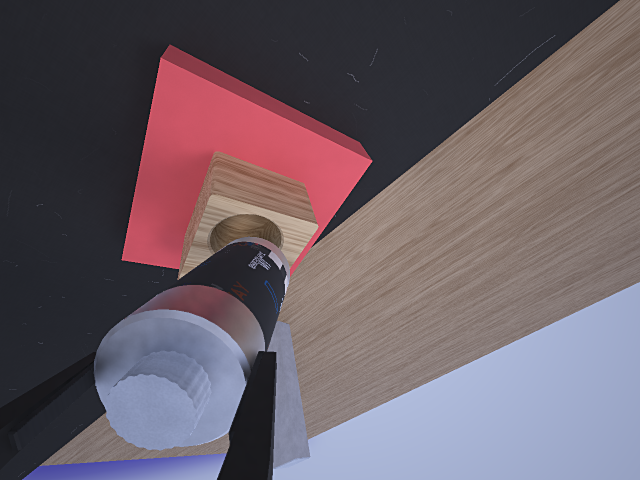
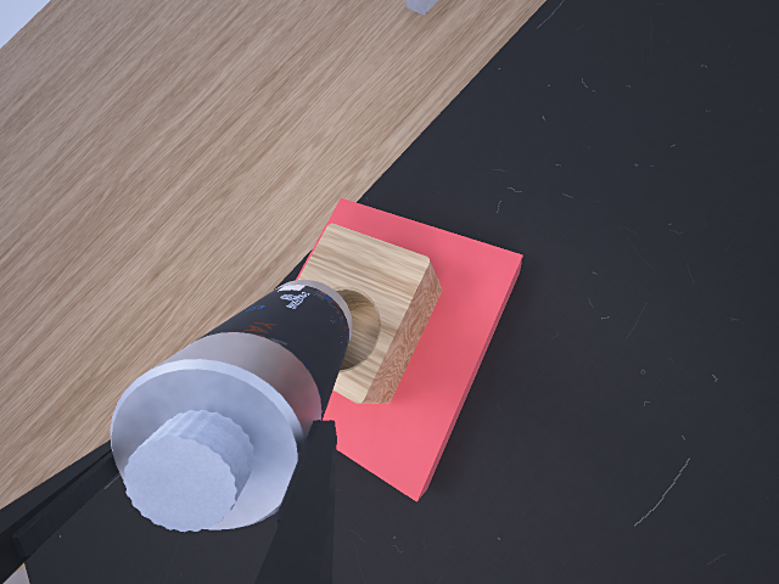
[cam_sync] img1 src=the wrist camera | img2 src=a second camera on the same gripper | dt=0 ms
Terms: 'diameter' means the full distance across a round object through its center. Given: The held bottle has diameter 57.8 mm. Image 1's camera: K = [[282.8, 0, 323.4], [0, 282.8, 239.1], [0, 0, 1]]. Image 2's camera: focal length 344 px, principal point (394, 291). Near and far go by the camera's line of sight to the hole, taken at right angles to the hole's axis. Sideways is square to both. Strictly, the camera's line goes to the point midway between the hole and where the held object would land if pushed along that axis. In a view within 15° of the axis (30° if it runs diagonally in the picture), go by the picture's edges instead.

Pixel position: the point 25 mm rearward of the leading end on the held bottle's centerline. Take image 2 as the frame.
(296, 337)
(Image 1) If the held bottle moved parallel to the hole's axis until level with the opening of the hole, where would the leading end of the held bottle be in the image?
(250, 238)
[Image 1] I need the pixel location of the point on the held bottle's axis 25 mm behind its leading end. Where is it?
(244, 284)
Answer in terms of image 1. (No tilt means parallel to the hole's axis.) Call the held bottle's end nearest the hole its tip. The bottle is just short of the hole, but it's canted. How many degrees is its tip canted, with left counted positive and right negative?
-15.2°
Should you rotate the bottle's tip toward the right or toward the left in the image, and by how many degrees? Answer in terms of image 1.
Toward the left, 15.2°
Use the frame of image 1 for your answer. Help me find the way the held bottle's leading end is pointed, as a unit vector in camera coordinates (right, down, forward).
[0.00, -0.22, 0.97]
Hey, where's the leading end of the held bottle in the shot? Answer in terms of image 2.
(307, 323)
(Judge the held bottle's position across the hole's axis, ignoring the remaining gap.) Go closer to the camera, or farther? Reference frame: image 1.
Farther.
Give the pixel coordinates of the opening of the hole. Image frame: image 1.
(247, 242)
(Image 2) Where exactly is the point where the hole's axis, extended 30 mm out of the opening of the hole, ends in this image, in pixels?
(319, 318)
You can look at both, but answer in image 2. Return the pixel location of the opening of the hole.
(338, 328)
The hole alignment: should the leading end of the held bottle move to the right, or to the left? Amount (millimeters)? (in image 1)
Left, 3 mm
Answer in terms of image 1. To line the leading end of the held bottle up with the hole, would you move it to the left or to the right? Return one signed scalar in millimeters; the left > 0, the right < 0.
3
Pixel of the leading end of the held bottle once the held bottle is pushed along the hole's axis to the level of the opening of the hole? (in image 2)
(333, 335)
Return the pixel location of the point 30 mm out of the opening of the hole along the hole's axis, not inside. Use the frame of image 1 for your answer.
(248, 268)
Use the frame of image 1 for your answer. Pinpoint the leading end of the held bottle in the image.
(253, 272)
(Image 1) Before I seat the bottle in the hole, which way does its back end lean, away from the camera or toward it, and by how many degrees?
Toward the camera, by 31.4 degrees.
